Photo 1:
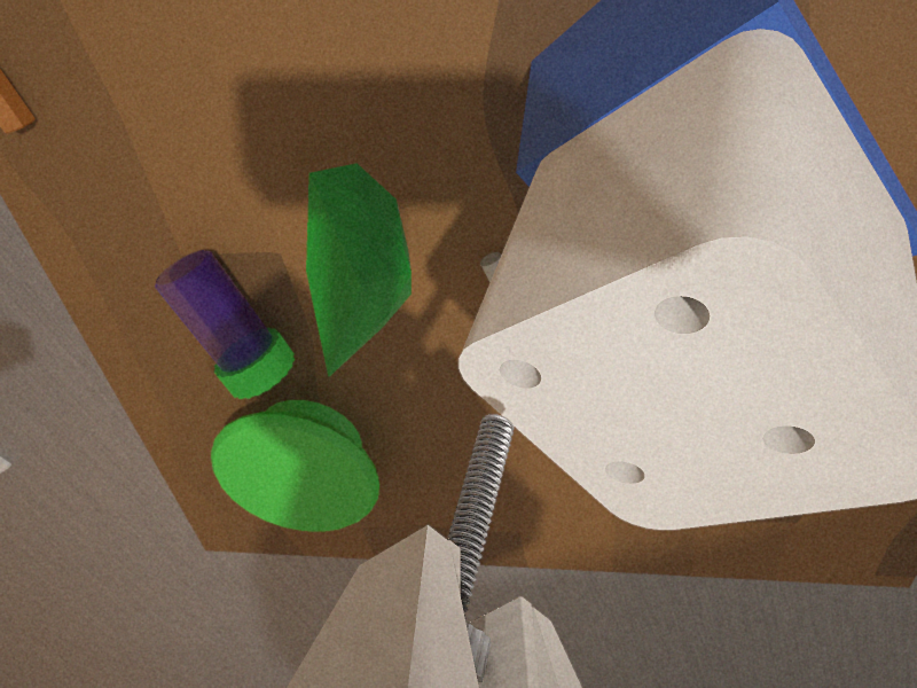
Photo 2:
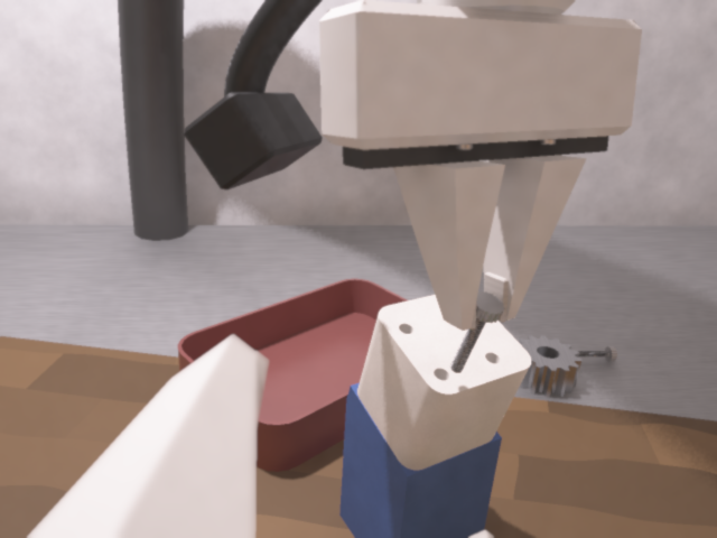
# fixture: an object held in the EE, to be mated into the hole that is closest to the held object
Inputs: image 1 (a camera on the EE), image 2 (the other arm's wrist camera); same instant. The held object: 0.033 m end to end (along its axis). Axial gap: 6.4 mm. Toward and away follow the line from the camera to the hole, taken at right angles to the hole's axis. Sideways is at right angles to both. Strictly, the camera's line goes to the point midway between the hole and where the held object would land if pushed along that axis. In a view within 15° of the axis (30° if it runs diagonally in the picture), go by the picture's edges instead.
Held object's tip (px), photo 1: (498, 423)
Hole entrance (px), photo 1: (520, 374)
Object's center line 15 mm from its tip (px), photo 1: (472, 518)
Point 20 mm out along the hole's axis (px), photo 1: (480, 493)
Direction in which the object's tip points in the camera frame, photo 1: [0.26, -0.77, 0.58]
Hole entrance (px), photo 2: (441, 374)
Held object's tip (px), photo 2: (455, 368)
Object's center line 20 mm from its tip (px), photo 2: (474, 330)
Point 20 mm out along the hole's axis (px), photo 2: (456, 337)
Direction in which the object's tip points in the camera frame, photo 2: [-0.25, 0.80, 0.55]
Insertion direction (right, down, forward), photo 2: [-0.19, 0.79, 0.58]
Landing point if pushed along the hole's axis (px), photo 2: (451, 380)
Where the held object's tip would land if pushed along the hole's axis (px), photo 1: (509, 388)
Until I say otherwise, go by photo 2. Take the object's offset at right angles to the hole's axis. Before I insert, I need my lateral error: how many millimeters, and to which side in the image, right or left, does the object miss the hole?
4.2 mm, right
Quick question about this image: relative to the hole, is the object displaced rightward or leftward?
It's displaced rightward.
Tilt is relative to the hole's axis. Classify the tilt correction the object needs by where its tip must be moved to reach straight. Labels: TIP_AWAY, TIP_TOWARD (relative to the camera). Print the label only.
TIP_AWAY
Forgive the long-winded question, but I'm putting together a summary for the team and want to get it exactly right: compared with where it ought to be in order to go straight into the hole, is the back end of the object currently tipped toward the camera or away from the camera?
Away
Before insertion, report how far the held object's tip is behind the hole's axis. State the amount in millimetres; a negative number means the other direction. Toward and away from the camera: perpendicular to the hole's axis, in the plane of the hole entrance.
-0.9
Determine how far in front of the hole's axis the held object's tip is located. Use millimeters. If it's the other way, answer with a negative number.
0.9
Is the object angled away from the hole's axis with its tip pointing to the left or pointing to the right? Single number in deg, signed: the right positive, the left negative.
-3
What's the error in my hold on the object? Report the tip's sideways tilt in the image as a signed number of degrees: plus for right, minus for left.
-3°
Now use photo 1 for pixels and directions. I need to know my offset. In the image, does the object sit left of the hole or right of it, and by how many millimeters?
Left of it, 0.8 mm
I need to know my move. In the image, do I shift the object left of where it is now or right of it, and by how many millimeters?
Right of it, 0.8 mm
